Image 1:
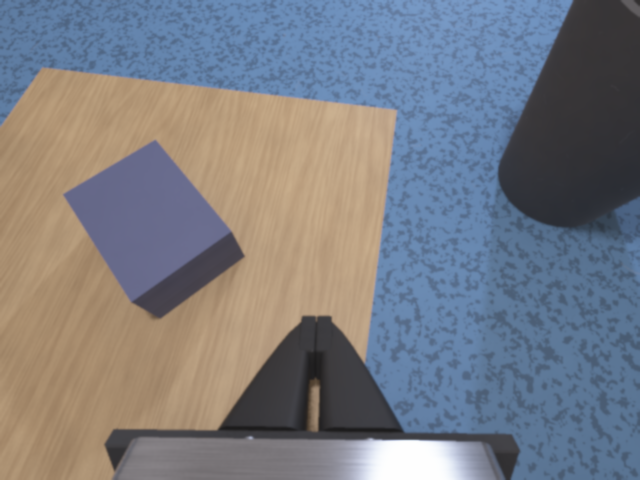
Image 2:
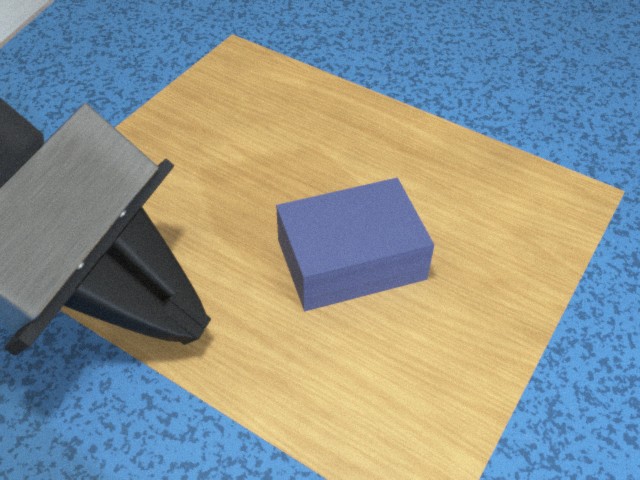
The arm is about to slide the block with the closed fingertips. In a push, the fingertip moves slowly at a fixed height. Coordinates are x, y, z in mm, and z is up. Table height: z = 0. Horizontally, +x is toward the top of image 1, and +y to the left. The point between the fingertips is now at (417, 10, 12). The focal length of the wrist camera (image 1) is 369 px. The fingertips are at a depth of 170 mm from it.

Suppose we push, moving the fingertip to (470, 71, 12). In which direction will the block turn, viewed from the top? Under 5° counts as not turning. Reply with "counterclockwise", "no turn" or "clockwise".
counterclockwise
